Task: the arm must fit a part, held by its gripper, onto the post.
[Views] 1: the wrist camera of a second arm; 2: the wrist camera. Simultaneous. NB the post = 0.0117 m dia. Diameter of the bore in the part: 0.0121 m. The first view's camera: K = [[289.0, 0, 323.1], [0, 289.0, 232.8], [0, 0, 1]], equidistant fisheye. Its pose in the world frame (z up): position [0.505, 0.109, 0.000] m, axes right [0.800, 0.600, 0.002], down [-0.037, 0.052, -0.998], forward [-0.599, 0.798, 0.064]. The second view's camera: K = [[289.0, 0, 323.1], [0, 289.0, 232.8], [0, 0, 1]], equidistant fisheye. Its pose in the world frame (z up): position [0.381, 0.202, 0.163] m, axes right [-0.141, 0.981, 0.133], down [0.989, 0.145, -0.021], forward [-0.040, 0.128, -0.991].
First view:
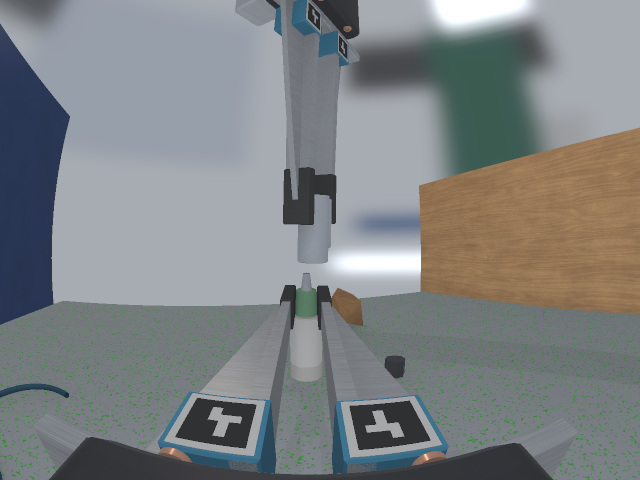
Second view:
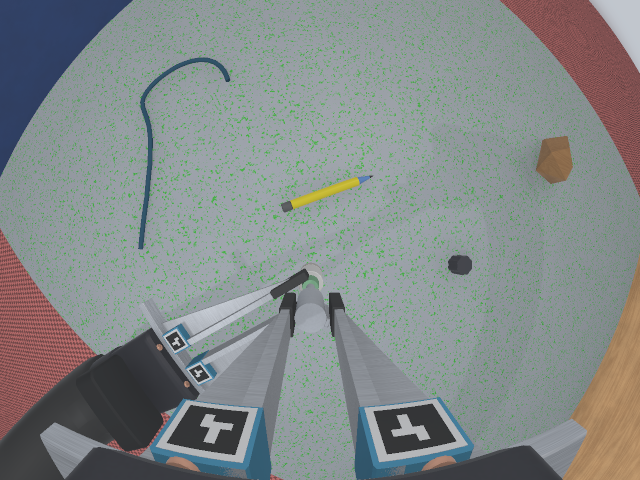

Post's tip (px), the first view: [306, 273]
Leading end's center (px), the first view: [312, 261]
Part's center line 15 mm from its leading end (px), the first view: [313, 231]
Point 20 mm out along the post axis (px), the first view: [307, 234]
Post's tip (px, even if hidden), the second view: [310, 291]
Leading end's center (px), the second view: [310, 299]
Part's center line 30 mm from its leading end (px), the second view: [310, 316]
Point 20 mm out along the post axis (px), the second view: [310, 300]
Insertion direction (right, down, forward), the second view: [-0.04, -0.05, 1.00]
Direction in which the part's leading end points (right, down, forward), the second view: [-0.04, -0.05, 1.00]
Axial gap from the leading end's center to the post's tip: 6.5 mm
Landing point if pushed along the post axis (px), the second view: [310, 296]
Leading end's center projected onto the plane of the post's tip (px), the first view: [312, 274]

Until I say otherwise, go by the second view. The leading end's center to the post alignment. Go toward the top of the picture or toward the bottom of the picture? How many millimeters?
Up, 3.5 mm
